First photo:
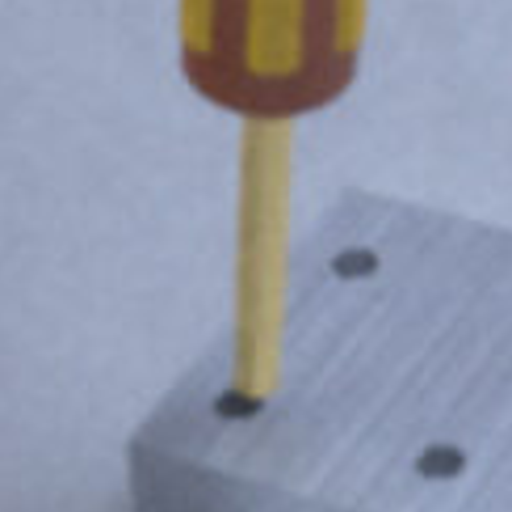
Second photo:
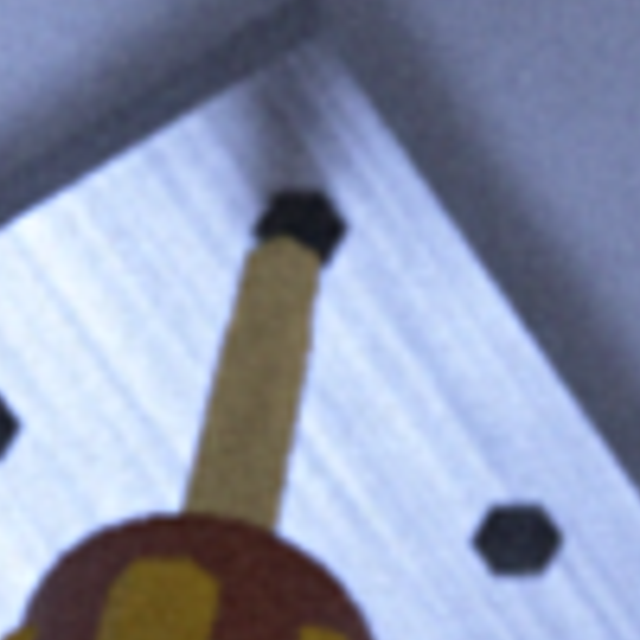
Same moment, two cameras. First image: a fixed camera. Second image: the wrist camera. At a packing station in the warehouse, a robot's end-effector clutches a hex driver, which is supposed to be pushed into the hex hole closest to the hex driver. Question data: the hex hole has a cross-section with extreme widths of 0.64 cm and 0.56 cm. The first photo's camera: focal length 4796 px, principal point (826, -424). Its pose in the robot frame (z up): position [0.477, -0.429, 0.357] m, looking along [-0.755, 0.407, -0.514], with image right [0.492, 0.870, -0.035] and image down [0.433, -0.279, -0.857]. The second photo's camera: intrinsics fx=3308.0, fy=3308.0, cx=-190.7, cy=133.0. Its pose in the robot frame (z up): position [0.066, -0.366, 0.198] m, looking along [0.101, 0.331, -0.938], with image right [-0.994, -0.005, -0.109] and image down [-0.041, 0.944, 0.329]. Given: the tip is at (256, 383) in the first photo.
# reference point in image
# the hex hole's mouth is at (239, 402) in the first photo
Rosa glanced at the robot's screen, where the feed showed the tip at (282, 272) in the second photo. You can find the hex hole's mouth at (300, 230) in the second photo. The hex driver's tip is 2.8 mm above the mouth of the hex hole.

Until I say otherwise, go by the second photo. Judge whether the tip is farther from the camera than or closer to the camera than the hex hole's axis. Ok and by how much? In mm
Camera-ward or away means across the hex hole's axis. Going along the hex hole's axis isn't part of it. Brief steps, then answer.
The second photo: tip at (282, 272), hex hole at (300, 230)
The first photo: tip at (256, 383), hex hole at (239, 402)
Let g be the gap along the axis, d the offset away from the second photo's camera, and s the offset to the right in the second photo
s ≈ -1.4 mm
In the second photo it looks 2.7 mm out along the axis: 0.36 g + 0.93 d + 0.01 s = 2.7
In the first photo it looks 1.9 mm out along the axis: 0.77 g + 0.28 d + 0.58 s = 1.9
Solving: g = 2.9 mm, d = 1.8 mm
=> 1.8 mm farther
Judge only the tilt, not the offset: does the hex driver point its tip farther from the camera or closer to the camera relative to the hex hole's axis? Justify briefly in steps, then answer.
If it were straight, the hex driver would be seen about 22° from end-on
It's seen about 27° from end-on
Its tail end leans 27 - 22 = 5° farther from the camera, so its tip points closer to the camera
=> Closer
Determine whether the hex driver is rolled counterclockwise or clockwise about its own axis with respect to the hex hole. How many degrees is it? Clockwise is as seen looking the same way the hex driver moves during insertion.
24° counterclockwise
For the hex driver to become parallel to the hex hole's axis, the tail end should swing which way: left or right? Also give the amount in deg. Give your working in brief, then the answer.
Tip at (282, 272)
30 mm back along its center line: (235, 492)
If it were straight, that would be at (294, 458)
The difference has a component of 62.1 px left
At about 16.87 px/mm, that's 62.1 / 16.87 = 3.7 mm
Its tail end leans asin(3.7 / 30) = 7° that way, so its tip points right
=> 7° right
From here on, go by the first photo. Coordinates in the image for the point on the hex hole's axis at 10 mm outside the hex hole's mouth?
(230, 335)
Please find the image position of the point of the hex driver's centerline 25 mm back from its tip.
(263, 223)
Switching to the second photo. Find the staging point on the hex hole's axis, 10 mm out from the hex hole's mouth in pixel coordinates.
(304, 284)
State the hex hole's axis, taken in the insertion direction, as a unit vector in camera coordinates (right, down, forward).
[0.11, -0.33, 0.94]
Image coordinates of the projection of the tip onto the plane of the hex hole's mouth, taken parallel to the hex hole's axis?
(281, 257)
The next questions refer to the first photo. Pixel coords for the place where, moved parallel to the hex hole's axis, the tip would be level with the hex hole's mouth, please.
(259, 401)
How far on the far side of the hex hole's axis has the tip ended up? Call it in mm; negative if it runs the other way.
-0.5
